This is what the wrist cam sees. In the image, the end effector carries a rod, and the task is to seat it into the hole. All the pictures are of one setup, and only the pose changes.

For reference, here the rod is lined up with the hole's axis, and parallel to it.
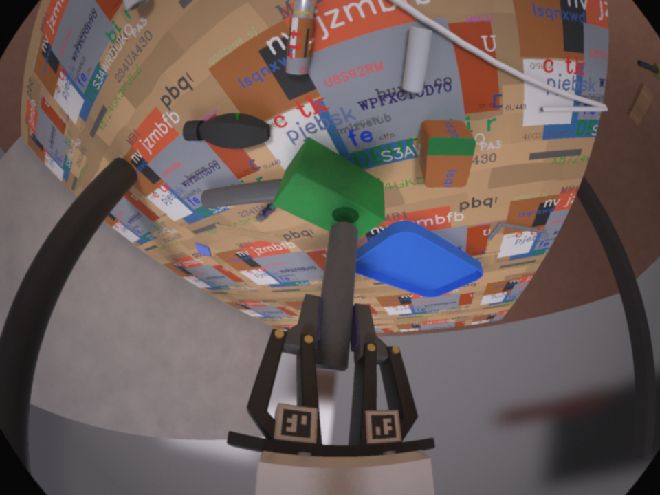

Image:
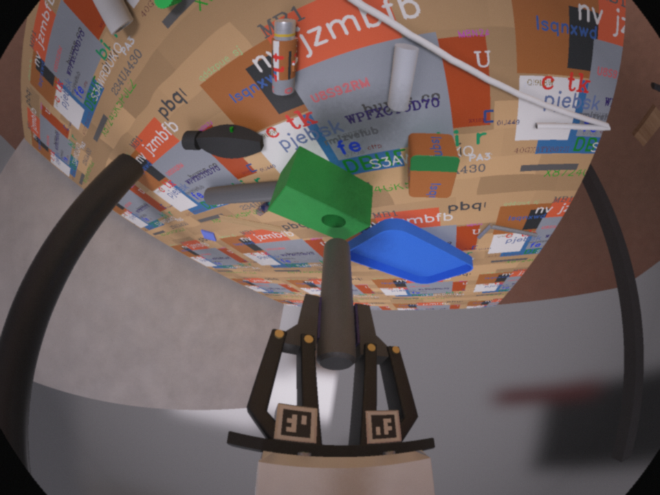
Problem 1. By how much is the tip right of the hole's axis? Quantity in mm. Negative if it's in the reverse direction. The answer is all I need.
+6.1
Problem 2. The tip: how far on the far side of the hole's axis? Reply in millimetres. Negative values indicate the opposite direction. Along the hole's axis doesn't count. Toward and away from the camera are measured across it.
+0.9
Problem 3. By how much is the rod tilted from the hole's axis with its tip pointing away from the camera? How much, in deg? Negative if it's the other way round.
+28
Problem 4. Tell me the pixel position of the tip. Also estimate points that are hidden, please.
[336, 247]
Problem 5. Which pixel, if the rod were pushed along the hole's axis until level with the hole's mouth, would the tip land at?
[340, 222]
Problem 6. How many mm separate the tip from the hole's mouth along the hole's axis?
23.2 mm

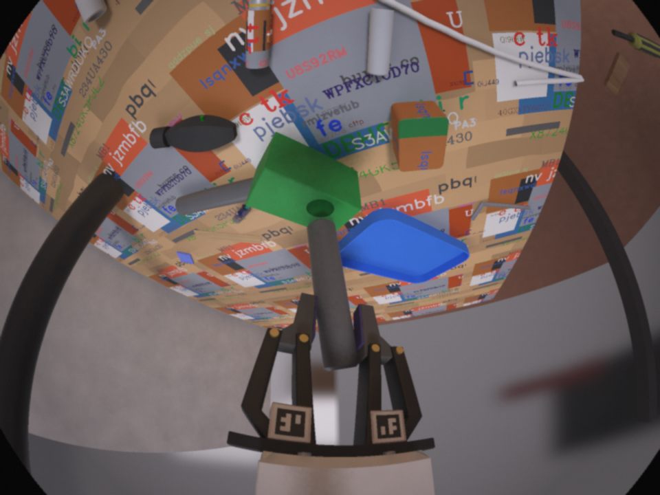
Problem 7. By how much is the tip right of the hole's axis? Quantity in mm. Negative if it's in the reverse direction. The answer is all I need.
+0.8
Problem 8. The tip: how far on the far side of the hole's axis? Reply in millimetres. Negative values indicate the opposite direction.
+3.2
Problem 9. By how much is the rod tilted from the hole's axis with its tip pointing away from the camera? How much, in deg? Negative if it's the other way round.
-1
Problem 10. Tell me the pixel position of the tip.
[320, 225]
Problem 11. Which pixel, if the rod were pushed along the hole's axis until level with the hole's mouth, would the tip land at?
[321, 211]
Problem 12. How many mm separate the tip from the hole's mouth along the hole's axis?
13.6 mm

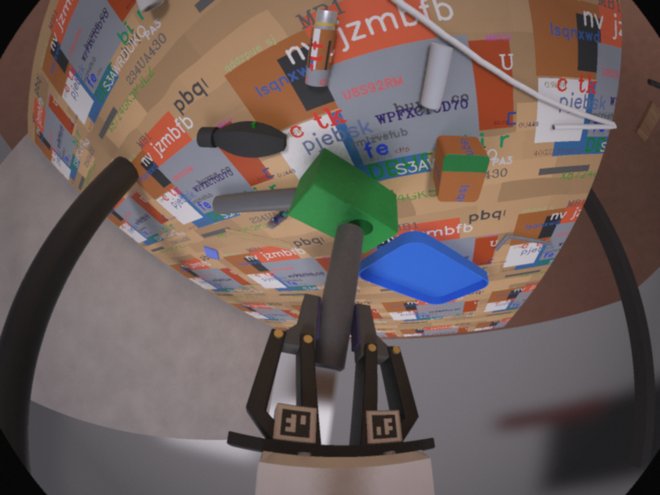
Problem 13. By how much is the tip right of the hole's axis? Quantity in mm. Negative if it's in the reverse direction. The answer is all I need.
-7.2
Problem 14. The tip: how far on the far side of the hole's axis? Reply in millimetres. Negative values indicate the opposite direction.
-6.2
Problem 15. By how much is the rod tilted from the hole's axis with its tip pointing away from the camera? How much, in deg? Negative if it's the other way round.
+1
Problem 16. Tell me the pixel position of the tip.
[350, 230]
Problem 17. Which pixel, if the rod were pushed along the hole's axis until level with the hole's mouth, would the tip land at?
[351, 222]
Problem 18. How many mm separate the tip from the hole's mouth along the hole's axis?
8.5 mm

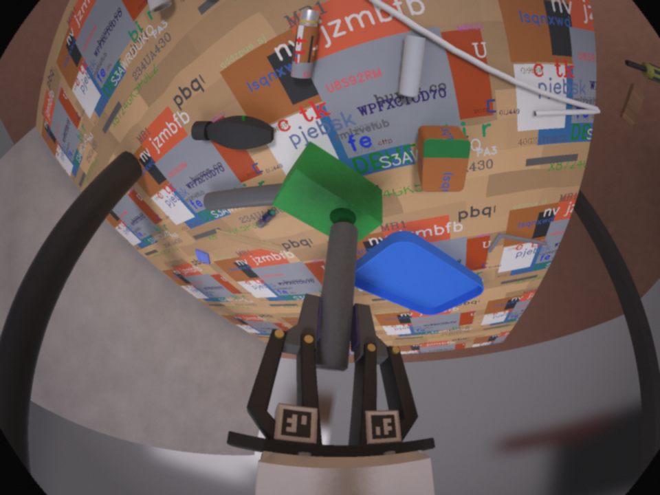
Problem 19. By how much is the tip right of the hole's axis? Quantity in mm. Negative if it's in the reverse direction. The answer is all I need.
+2.4
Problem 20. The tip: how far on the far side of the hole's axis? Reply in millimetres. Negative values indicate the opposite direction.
-1.0
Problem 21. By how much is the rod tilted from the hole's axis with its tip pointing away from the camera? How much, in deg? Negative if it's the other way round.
-6
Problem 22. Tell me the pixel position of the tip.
[344, 228]
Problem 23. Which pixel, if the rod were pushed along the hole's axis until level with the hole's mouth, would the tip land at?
[345, 217]
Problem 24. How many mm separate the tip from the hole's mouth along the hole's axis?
12.6 mm
